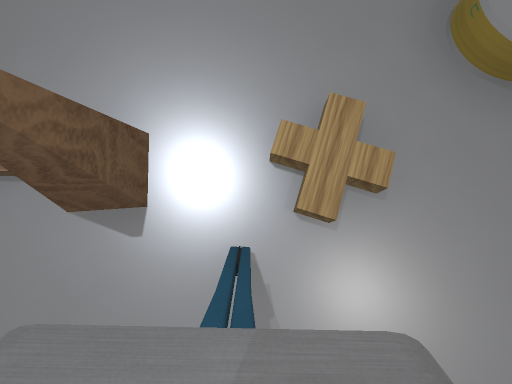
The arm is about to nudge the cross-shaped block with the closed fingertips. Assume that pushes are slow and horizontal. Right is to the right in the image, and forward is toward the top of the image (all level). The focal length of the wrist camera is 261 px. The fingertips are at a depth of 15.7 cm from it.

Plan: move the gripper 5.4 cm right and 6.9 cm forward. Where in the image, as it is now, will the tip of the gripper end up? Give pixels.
(323, 145)

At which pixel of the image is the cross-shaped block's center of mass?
(329, 156)

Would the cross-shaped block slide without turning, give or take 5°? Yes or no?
No

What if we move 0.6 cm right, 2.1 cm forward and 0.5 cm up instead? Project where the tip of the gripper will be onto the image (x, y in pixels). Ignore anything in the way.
(250, 215)
